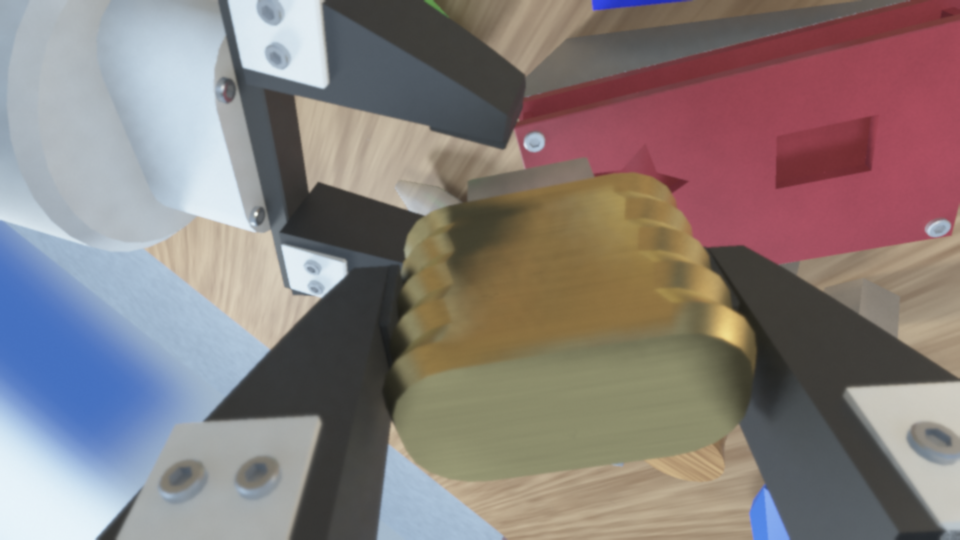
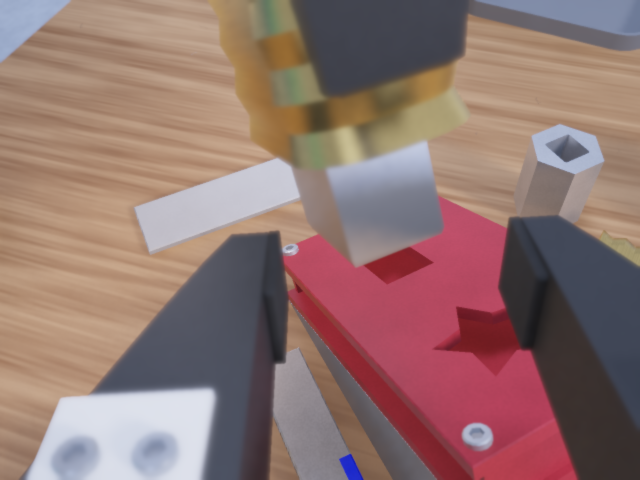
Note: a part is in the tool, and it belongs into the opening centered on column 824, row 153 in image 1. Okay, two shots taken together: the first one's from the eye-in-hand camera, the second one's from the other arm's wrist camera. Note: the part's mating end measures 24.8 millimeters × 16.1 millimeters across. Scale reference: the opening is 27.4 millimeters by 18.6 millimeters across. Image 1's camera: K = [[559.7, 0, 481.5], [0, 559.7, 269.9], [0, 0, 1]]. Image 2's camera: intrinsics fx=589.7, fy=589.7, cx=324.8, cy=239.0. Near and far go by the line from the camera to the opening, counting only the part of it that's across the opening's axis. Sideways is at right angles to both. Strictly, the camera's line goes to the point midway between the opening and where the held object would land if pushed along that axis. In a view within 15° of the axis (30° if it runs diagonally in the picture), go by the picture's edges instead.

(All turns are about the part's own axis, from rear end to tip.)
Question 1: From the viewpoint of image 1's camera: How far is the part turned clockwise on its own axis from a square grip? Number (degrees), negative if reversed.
-8.4

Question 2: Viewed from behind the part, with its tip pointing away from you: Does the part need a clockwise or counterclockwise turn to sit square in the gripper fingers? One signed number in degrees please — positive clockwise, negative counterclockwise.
+8.4
